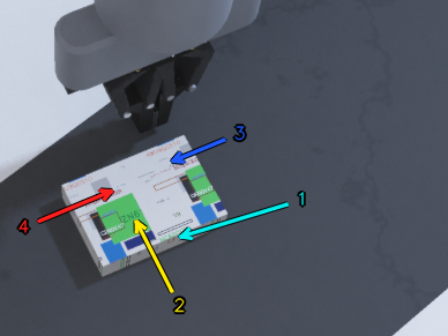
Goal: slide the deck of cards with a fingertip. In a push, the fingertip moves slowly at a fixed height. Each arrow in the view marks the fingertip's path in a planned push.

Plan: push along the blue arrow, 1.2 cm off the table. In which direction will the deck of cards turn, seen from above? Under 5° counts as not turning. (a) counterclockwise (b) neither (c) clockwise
a
